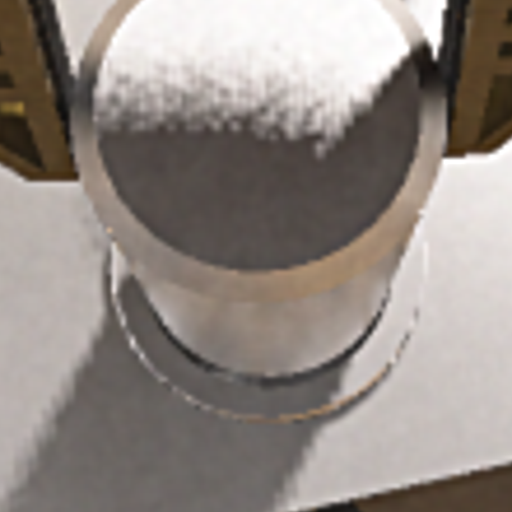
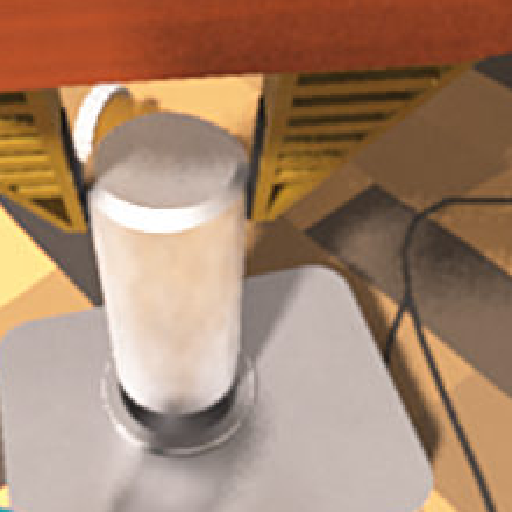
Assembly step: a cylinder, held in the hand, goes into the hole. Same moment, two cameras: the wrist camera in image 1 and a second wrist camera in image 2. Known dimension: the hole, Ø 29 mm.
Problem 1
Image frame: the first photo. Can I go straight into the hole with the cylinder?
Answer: Yes. It's lined up and straight, so slide it straight in.
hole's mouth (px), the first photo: [268, 262]
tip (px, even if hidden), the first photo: [267, 252]
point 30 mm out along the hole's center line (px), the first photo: [265, 215]
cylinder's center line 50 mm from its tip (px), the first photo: [261, 157]
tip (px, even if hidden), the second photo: [177, 364]
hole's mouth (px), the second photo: [178, 381]
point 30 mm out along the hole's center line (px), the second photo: [174, 311]
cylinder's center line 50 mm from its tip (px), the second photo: [169, 223]
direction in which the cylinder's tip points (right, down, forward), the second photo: [0.04, 0.63, 0.78]
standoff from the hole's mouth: 7.9 mm
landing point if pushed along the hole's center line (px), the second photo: [178, 381]
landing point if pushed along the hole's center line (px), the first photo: [268, 263]
